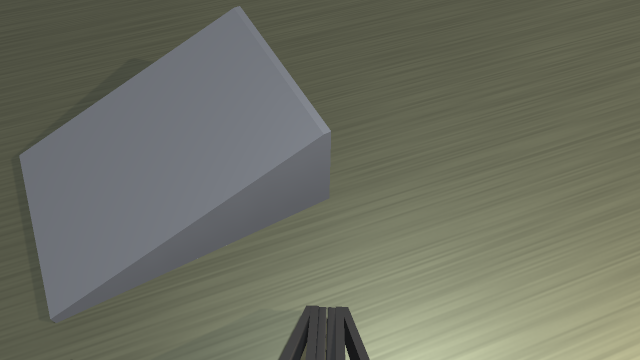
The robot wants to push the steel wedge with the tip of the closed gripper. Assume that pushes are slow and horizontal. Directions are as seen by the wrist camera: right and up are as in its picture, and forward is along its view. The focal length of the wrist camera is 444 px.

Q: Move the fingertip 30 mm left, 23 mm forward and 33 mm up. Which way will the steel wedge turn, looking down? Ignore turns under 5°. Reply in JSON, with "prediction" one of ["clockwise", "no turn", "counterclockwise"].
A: {"prediction": "no turn"}

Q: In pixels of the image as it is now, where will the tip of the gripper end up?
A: (220, 175)

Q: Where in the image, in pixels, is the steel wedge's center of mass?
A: (197, 144)

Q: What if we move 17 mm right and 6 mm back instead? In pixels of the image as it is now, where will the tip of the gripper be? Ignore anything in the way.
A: (402, 325)

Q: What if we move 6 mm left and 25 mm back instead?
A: (292, 357)
